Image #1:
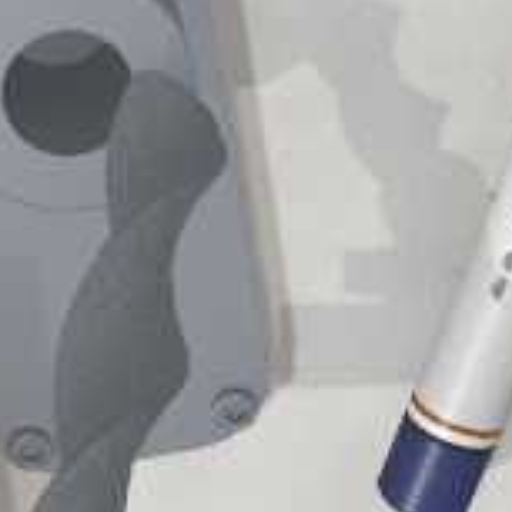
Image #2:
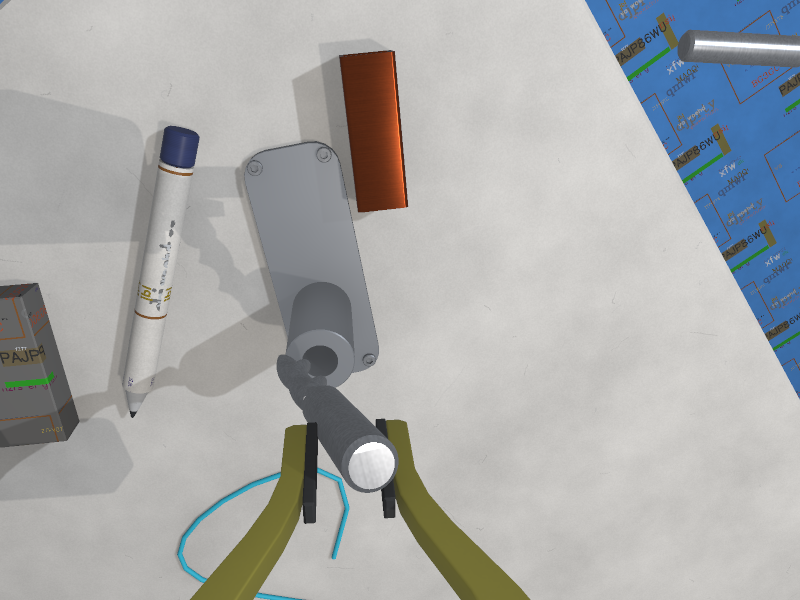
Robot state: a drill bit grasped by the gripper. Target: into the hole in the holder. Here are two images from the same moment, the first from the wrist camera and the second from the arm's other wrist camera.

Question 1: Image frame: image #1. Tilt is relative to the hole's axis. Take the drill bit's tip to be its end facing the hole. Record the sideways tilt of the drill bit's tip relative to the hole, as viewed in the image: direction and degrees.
Right, 15.6°

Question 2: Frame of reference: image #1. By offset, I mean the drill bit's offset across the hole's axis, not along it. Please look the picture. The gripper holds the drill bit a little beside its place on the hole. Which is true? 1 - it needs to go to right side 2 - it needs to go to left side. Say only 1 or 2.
2

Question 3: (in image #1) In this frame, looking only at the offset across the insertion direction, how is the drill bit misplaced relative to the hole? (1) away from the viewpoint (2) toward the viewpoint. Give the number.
1

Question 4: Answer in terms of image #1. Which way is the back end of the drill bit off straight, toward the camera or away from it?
Away from the camera, by 15.1°.

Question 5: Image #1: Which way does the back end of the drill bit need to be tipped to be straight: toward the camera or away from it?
The back end needs to be tipped toward the camera.

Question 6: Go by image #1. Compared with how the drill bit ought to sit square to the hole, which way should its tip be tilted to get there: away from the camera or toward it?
Away from the camera
